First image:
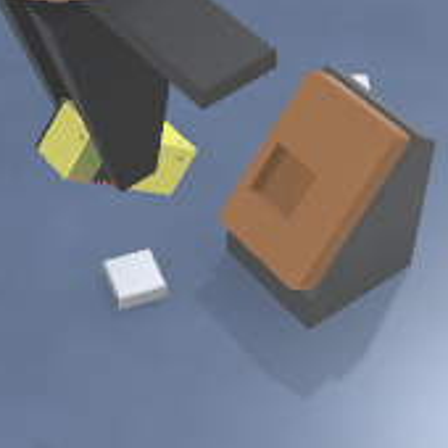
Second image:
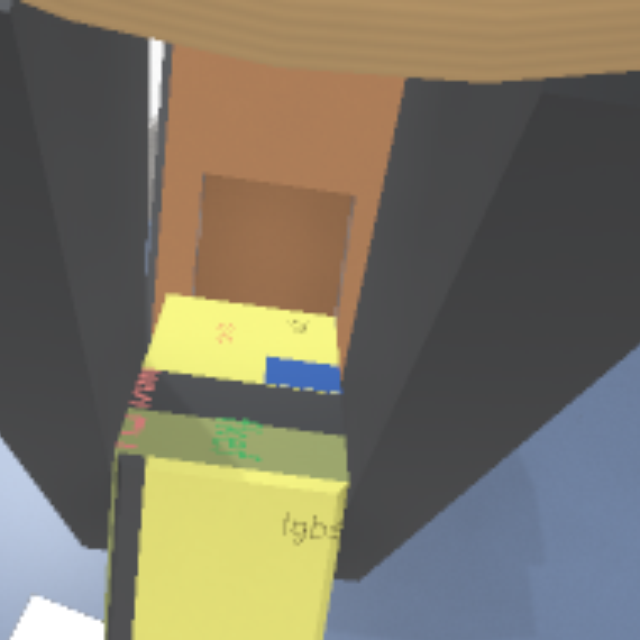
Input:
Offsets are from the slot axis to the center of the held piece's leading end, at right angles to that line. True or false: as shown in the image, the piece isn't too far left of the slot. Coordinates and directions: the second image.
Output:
False

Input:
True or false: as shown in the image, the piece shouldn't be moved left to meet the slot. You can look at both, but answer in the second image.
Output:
True

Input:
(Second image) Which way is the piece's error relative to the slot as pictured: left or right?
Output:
Left

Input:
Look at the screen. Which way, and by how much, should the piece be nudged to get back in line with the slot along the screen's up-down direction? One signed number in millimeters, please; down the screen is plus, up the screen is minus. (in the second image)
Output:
+0.9 mm

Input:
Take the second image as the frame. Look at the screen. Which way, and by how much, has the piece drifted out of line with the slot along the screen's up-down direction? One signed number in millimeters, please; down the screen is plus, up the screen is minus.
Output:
-0.9 mm
